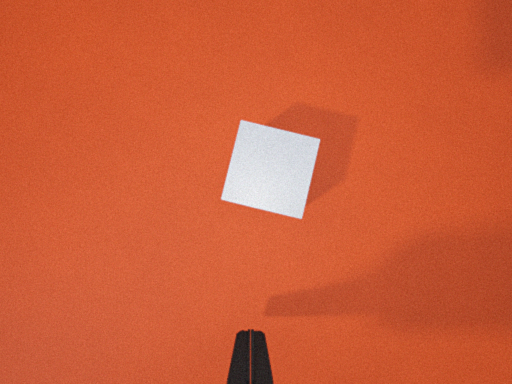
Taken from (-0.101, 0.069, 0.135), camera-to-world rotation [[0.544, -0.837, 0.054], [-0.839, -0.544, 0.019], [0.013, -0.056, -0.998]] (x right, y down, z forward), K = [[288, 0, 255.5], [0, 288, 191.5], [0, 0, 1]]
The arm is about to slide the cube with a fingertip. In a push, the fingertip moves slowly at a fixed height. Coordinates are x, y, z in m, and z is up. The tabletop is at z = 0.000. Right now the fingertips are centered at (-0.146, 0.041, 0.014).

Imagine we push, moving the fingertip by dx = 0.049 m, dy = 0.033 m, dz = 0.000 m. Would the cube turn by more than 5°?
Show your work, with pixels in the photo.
The push goes from (250, 336) to (248, 191).
In the photo, it goes mostly up.
The center of mass is at (268, 173).
The push's line passes left of the center of mass.
Pushing up, left of the center of mass, turns it clockwise.
Answer: Yes
